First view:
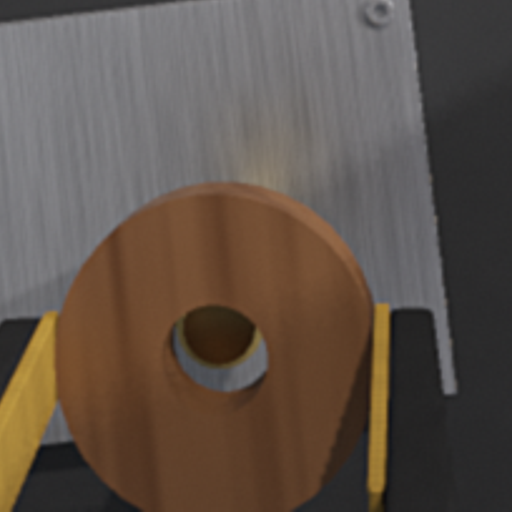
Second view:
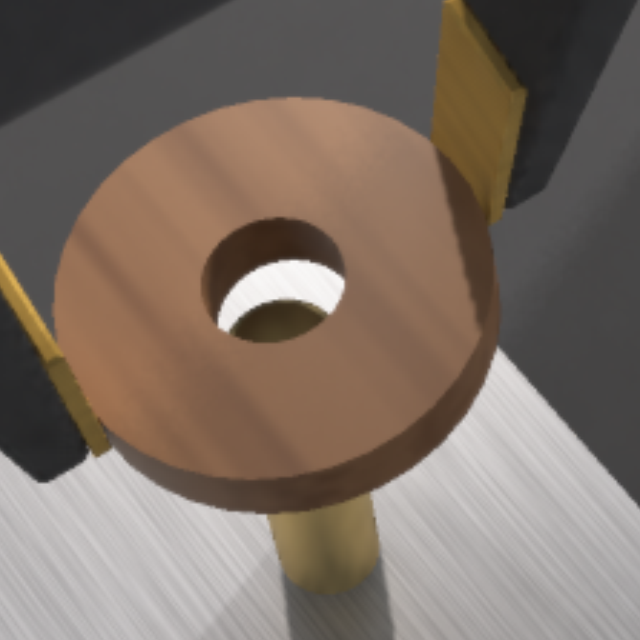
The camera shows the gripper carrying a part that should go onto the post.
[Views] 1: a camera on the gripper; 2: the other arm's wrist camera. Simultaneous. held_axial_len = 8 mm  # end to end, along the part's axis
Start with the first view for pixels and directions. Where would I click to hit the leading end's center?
(224, 338)

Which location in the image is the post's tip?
(219, 327)

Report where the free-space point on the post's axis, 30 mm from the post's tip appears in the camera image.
(191, 422)

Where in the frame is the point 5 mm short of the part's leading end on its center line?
(218, 351)

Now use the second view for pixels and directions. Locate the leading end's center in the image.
(287, 320)

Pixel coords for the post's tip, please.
(282, 346)

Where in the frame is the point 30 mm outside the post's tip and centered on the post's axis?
(244, 183)

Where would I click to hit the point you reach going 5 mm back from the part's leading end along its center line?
(278, 295)

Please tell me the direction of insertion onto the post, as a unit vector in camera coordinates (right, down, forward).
[0.00, 0.45, 0.89]

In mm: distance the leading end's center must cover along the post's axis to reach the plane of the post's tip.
4.2 mm

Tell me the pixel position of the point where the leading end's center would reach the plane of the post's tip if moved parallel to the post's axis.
(292, 341)

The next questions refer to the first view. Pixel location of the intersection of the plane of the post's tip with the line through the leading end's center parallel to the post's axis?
(227, 327)

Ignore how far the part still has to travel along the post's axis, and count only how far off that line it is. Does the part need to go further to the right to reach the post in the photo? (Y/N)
N

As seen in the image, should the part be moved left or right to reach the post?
Left
